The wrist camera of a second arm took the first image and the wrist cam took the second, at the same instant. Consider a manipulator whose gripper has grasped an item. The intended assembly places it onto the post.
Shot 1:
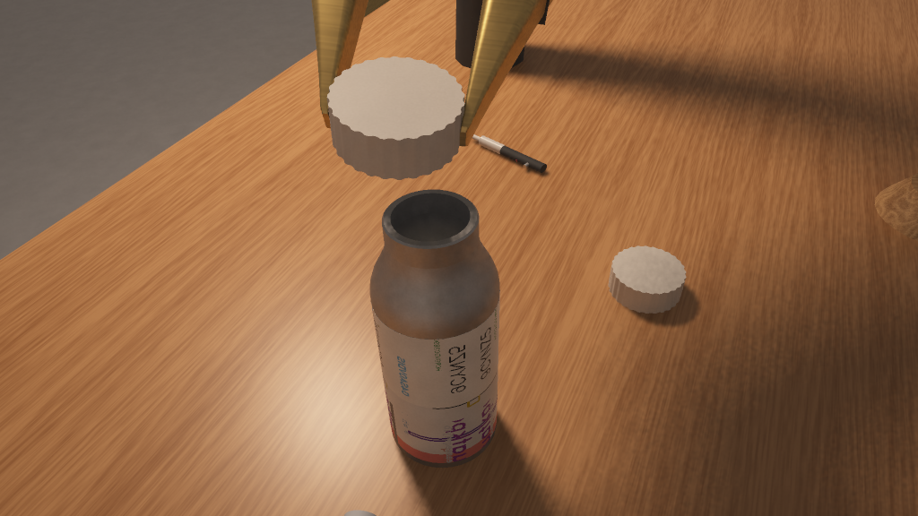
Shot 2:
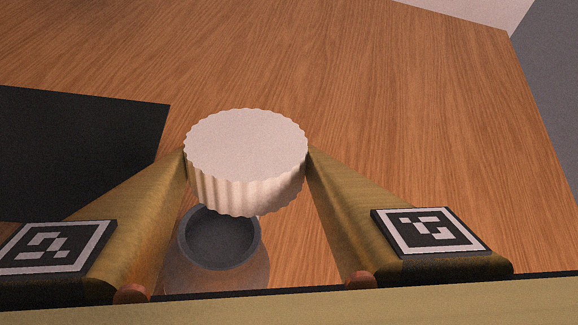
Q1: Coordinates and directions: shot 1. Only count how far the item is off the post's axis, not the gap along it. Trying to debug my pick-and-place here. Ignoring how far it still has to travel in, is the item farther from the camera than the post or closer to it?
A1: Closer

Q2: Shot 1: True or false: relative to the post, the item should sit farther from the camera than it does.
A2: True

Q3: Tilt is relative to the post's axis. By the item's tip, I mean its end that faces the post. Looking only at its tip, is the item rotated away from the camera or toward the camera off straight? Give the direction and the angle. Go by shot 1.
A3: Away from the camera, 10°

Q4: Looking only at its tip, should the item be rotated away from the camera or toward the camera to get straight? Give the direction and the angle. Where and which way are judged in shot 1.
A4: Toward the camera, 10°

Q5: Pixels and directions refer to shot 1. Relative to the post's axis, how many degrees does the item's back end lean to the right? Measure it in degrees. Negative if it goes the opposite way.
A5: +4

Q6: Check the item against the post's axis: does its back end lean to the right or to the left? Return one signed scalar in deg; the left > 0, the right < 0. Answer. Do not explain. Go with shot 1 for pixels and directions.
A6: -4

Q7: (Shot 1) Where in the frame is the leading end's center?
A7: (397, 135)

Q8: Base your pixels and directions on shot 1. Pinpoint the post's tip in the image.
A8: (430, 216)

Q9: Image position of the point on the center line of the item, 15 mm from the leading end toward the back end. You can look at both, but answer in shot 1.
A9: (396, 96)

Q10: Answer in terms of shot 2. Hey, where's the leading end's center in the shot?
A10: (247, 174)

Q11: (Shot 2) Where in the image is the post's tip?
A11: (220, 231)

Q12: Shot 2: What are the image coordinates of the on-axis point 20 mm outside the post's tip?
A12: (222, 203)

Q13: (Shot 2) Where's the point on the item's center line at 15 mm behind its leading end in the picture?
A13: (246, 141)

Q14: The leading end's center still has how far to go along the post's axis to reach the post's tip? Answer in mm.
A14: 33.8 mm

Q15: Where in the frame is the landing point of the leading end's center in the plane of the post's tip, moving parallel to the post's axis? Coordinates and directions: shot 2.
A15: (240, 225)

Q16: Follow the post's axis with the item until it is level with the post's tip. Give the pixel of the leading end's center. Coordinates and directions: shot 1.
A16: (405, 219)

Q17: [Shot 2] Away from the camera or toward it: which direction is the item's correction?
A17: Toward the camera.

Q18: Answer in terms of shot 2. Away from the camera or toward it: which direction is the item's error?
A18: Away from the camera.
